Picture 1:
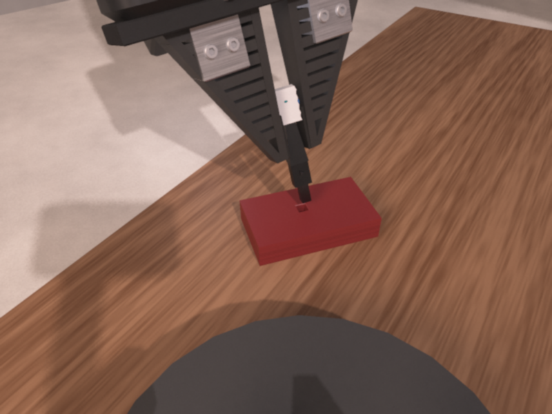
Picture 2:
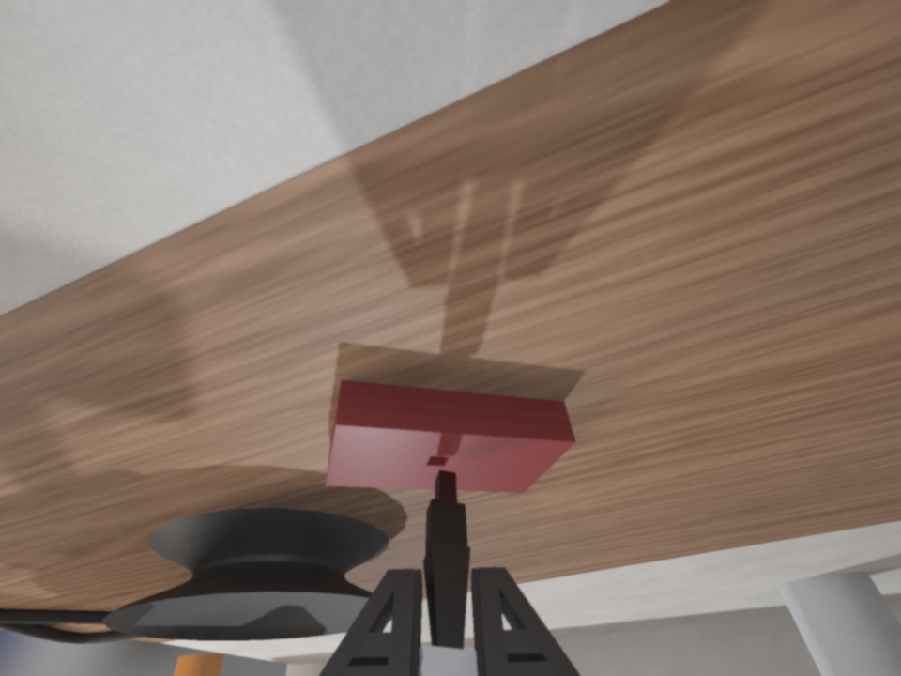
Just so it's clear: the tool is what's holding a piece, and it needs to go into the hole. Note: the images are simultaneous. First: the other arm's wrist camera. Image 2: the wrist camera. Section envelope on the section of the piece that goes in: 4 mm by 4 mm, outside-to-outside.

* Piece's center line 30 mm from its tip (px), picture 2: (447,622)
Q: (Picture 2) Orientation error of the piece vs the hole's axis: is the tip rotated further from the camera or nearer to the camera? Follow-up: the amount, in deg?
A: Further, 17 deg
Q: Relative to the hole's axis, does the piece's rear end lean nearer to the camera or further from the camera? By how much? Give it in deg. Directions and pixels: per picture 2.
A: Nearer, 17 deg
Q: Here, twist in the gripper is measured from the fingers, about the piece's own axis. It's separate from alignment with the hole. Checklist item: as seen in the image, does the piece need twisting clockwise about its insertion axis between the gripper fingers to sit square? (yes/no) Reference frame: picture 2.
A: No
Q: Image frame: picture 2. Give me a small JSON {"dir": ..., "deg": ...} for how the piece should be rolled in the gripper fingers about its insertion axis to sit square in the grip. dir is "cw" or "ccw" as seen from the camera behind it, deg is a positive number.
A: {"dir": "ccw", "deg": 16}
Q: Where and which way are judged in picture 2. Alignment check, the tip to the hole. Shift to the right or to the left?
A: Left
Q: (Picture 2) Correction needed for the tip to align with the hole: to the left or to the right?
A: Left
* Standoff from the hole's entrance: 3.5 mm
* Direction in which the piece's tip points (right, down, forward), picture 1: [0.22, 0.86, 0.46]
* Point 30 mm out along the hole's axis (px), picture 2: (447,614)
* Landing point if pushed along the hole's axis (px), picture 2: (444,461)
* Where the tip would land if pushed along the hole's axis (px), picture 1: (305,206)
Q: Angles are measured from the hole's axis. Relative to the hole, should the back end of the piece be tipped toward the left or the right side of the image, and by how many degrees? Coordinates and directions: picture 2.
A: Toward the right side, 3 degrees
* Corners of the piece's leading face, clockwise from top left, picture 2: (439,469), (456,472), (451,483), (434,480)
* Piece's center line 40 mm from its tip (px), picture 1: (286,108)
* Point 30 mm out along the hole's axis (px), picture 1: (304,147)
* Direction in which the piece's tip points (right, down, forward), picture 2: [-0.02, -0.54, 0.84]
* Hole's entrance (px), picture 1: (302,207)
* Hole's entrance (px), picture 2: (438,461)
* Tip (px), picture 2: (445,476)
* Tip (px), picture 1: (305,200)
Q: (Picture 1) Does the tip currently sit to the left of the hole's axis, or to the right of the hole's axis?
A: Right
